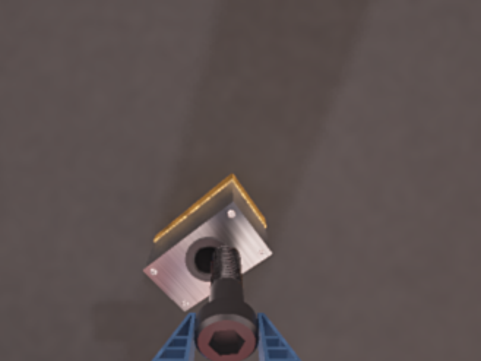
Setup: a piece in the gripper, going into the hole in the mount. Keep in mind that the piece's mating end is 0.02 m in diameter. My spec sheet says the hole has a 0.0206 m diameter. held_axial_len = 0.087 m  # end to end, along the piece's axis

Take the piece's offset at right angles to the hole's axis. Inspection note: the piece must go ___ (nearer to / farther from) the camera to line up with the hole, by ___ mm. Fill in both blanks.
Farther from, 3.7 mm
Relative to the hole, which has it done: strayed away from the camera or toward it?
toward
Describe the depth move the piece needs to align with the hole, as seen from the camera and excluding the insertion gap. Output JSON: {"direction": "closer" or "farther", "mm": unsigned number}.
{"direction": "farther", "mm": 3.7}
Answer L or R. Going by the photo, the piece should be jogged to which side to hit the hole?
L
